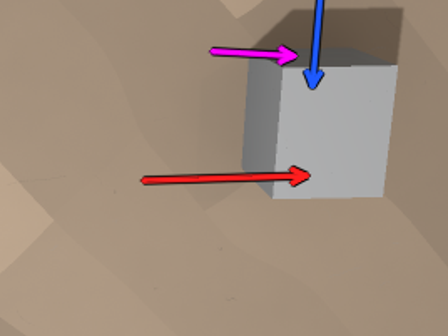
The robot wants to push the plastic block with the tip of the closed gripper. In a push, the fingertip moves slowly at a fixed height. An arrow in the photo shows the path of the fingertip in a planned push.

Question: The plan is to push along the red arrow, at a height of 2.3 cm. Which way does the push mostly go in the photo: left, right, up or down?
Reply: right

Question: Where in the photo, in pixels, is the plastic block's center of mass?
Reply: (313, 120)

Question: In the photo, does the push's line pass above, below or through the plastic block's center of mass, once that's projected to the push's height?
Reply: Below it

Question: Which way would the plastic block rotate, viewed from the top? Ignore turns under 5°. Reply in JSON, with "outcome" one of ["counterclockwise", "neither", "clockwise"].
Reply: {"outcome": "counterclockwise"}
